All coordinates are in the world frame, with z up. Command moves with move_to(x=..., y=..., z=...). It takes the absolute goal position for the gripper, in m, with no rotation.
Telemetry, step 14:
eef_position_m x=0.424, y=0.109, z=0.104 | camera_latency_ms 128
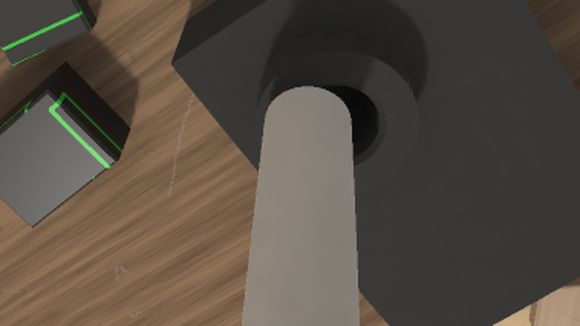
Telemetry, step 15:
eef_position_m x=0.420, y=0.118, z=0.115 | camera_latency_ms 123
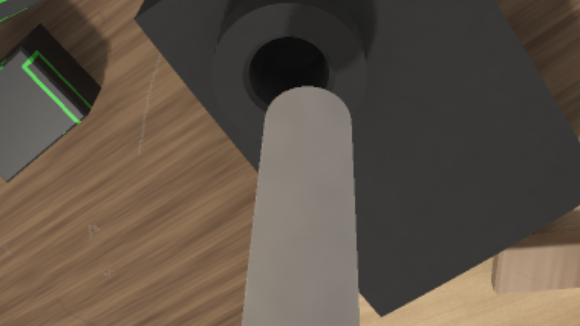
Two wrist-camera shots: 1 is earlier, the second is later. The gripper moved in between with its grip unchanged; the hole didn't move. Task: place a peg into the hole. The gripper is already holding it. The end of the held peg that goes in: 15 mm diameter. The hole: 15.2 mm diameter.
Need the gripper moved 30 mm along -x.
move_to(x=0.390, y=0.118, z=0.115)
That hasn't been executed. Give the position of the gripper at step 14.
x=0.424, y=0.109, z=0.104
